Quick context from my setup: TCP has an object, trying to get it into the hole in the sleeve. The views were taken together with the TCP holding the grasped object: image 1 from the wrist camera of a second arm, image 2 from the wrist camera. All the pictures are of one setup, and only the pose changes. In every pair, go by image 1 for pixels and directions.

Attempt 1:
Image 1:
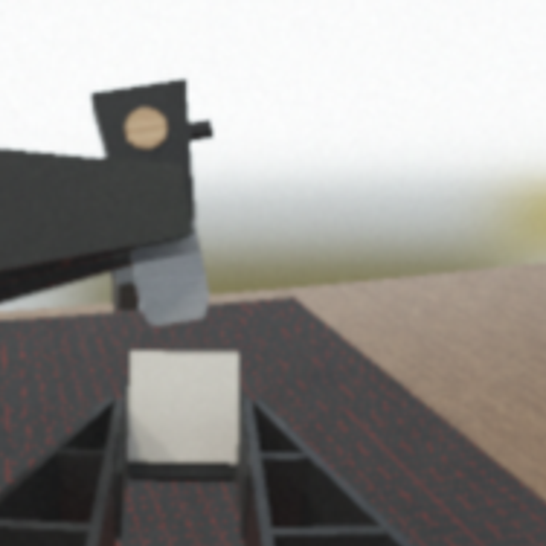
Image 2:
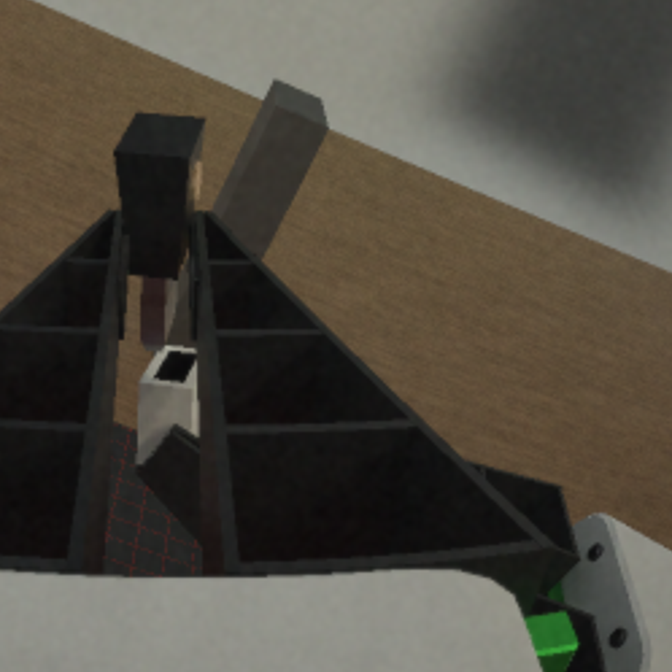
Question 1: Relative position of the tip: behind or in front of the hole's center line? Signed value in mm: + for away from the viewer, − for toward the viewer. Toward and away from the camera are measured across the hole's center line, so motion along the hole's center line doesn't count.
4
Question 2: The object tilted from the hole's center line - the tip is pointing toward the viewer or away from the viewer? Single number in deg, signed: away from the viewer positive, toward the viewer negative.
1.9
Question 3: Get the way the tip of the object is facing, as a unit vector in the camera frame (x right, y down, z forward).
[0.17, 0.95, -0.25]

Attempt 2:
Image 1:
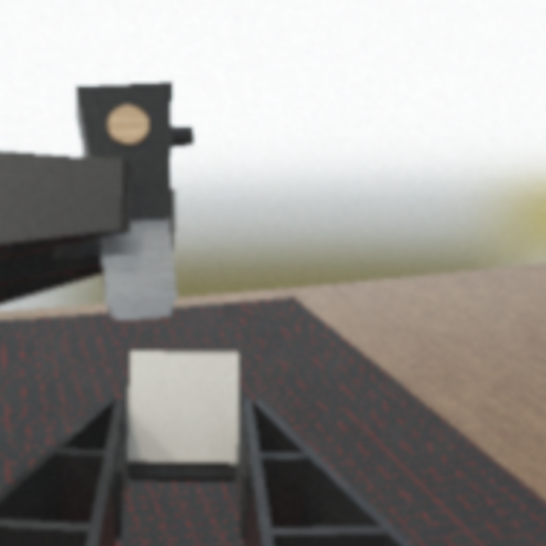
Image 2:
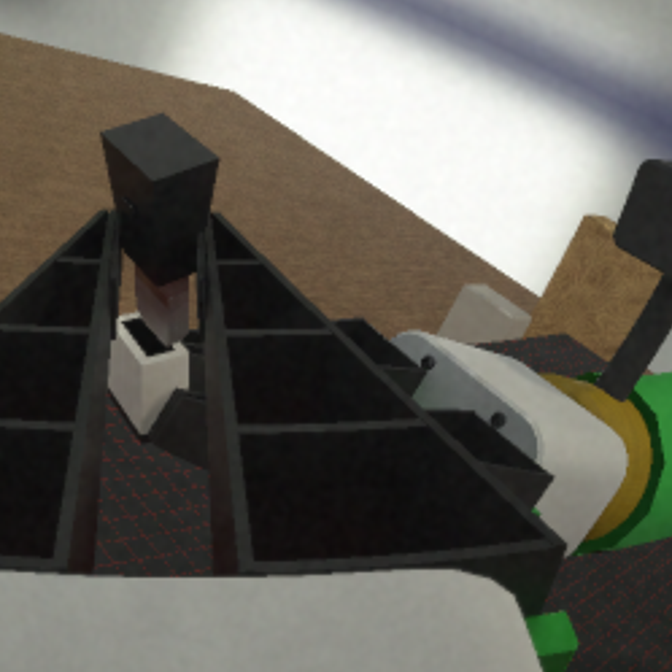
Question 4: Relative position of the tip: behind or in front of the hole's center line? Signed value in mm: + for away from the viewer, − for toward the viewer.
0
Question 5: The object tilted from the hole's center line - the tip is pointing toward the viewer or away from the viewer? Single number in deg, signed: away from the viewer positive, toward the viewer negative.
-5.1
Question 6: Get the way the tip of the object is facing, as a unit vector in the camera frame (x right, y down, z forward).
[0.09, 0.93, -0.36]

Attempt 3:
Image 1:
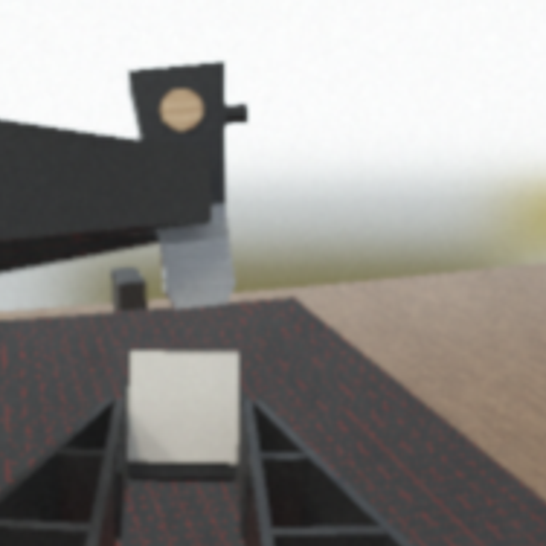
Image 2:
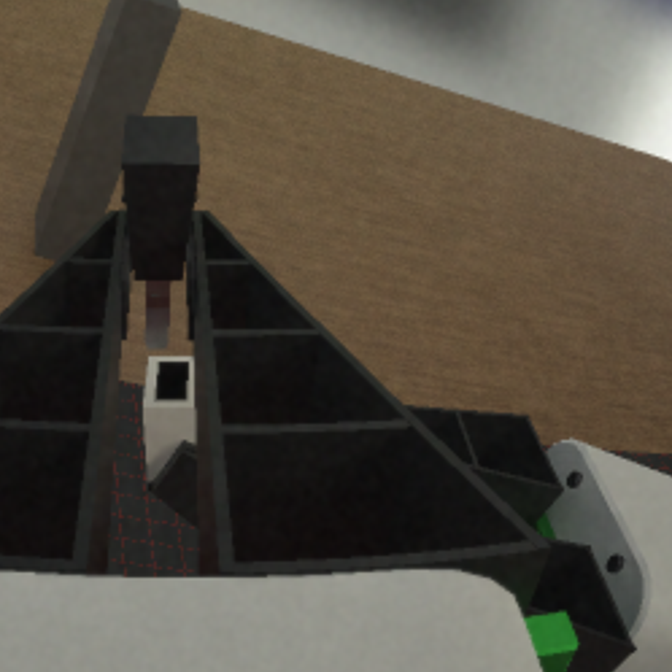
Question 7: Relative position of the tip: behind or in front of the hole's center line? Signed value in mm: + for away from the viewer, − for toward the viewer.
3
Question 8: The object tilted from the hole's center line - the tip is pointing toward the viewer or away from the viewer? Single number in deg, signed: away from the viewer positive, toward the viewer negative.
4.4
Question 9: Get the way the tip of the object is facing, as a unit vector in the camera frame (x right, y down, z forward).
[0.10, 0.97, -0.21]

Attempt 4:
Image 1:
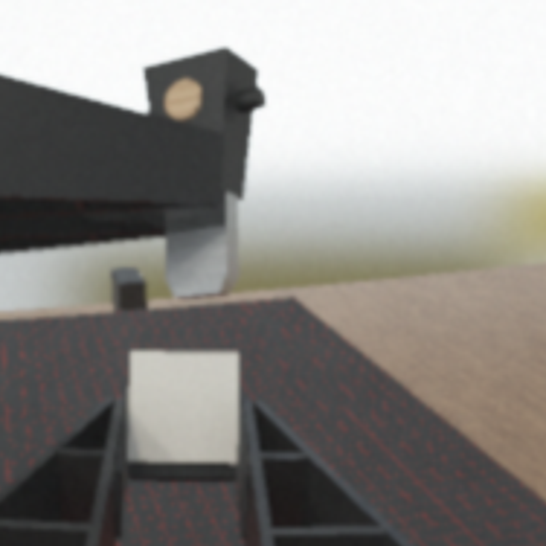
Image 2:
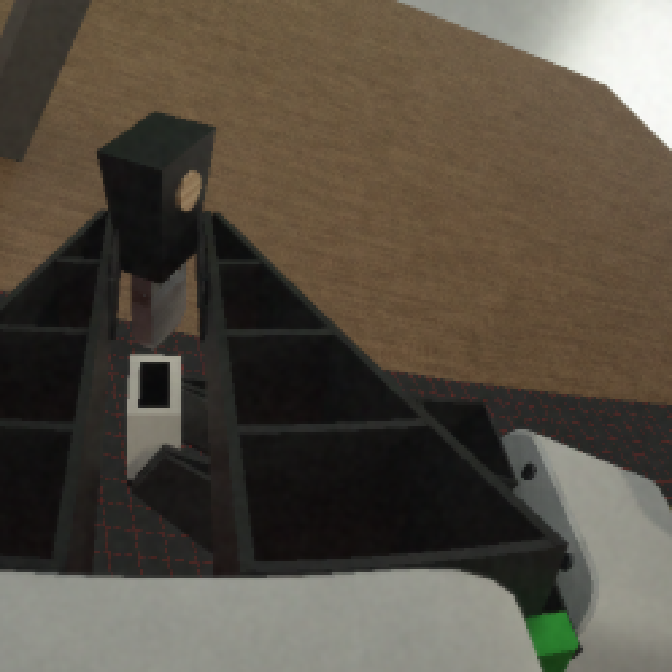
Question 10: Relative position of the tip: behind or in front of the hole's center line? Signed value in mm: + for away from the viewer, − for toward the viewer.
-1
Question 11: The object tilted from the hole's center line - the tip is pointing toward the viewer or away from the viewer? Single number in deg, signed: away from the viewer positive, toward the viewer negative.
-1.2
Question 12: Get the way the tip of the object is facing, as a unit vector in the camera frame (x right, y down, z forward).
[-0.01, 0.95, -0.30]
